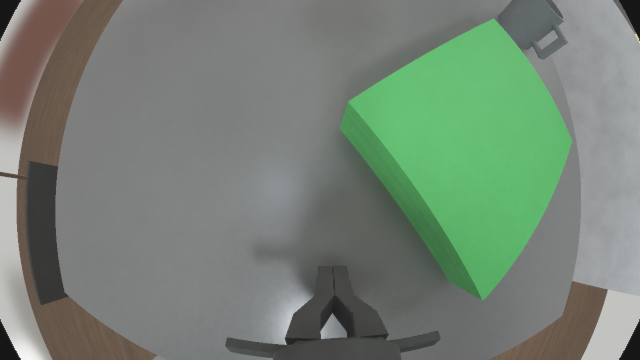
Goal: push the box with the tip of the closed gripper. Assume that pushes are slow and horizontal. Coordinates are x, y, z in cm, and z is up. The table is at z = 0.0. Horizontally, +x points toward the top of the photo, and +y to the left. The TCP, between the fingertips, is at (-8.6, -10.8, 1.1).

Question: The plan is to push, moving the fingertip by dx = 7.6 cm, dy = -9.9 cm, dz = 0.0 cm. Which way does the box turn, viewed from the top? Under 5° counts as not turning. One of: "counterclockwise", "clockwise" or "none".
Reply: none
